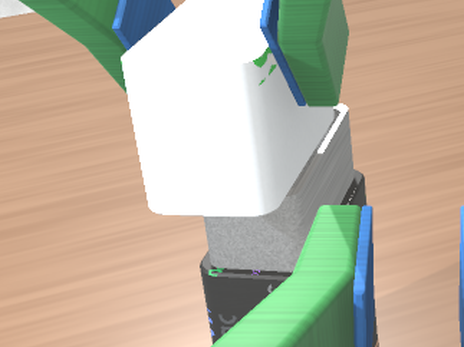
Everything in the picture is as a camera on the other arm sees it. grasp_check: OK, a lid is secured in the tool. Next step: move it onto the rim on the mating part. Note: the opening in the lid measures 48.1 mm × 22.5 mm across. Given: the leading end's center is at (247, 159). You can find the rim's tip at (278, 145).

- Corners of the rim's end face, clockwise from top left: (262, 101), (351, 103), (296, 197), (194, 193)
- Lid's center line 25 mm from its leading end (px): (231, 42)
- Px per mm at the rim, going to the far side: 1.9
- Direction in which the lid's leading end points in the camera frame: [0.06, 0.88, 0.47]
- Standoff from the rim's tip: 7.3 mm
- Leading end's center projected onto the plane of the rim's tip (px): (252, 190)
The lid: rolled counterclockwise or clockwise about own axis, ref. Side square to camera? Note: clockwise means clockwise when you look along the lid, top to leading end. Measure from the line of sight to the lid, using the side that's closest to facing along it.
Clockwise
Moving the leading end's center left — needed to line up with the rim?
No
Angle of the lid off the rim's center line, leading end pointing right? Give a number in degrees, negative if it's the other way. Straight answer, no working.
+0.4
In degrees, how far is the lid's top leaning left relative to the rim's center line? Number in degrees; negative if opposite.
+0.4
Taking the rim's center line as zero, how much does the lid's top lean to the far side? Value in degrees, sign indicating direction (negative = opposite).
+1.8
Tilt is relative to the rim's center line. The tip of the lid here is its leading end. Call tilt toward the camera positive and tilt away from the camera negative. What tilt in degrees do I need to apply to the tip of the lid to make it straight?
-1.8°
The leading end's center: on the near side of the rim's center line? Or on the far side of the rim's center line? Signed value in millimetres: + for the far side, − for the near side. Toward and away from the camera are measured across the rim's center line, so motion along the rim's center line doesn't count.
-20.7
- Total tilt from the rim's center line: 1.8 degrees
